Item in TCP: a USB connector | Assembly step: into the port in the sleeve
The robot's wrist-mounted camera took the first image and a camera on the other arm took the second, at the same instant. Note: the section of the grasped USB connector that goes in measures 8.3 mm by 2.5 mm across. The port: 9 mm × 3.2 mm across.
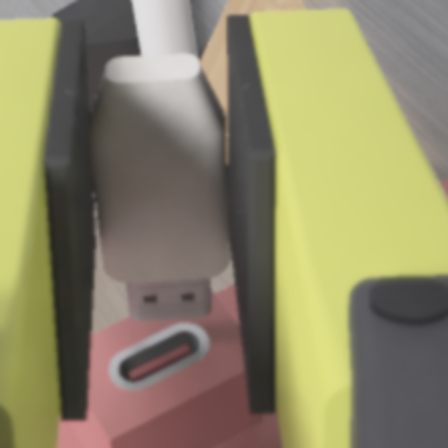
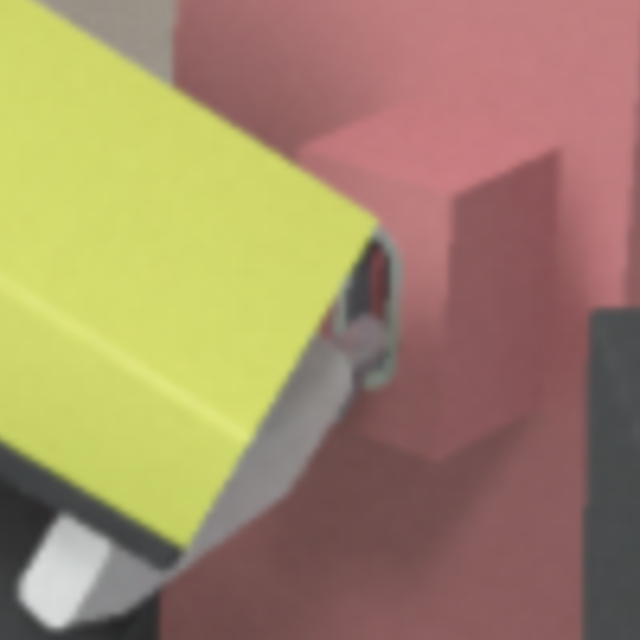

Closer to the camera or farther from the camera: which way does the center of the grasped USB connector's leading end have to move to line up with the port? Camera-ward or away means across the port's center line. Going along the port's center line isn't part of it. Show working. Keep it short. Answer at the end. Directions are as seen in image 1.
Image 1: leading end at (170, 311), port at (159, 356)
Image 2: leading end at (351, 367), port at (367, 304)
Let g be the gap along the axis, d the offset away from image 1's camera, and s the offset to the right in image 1
s ≈ 1.4 mm
In image 1 it looks 4.3 mm out along the axis: 0.56 g + 0.83 d - 0.01 s = 4.3
In image 2 it looks 2.5 mm out along the axis: 0.67 g - 0.34 d + 0.66 s = 2.5
Solving: g = 3.7 mm, d = 2.7 mm
Answer: closer
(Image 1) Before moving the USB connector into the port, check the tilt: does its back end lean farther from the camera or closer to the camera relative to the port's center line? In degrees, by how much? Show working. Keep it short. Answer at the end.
Leading end at (170, 311)
30 mm back along its center line: (152, 73)
If it were straight, that would be at (160, 101)
The difference has a component of 29.7 px farther from the camera
At about 8.41 px/mm, that's 29.7 / 8.41 = 3.5 mm
Its back end leans asin(3.5 / 30) = 7° that way, so its leading end points closer to the camera
Answer: 7° farther
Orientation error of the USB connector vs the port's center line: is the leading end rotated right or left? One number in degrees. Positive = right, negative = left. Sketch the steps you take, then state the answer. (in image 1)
Leading end at (170, 311)
30 mm back along its center line: (152, 73)
If it were straight, that would be at (160, 101)
The difference has a component of 6.3 px left
At about 11.72 px/mm, that's 6.3 / 11.72 = 0.5 mm
Its back end leans asin(0.5 / 30) = 1° that way, so its leading end points right
Answer: 1
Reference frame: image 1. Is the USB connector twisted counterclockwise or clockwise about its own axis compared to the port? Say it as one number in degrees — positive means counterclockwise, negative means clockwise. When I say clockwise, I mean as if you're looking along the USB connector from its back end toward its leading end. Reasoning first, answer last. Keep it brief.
Across its leading end, its midline runs from (129, 314) to (211, 309)
Matched to the port, that would run from (134, 328) to (206, 295)
So it's rolled about 28° clockwise
Answer: -28
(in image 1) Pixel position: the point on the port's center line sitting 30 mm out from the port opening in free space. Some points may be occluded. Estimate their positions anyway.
(147, 155)
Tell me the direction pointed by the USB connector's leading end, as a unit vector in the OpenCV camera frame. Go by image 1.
[0.04, 0.77, 0.64]
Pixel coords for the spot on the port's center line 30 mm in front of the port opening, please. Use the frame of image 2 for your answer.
(43, 459)
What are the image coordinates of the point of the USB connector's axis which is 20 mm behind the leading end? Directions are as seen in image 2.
(170, 494)
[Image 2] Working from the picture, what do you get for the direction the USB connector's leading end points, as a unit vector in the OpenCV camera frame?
[0.55, -0.40, 0.73]
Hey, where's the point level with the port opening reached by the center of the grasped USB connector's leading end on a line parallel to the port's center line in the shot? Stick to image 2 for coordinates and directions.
(388, 348)
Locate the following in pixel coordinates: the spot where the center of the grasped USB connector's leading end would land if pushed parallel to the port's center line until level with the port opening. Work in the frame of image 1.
(171, 333)
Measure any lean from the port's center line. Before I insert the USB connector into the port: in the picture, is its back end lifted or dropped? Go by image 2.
Dropped
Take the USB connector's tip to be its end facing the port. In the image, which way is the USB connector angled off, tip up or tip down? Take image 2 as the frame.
Tip up
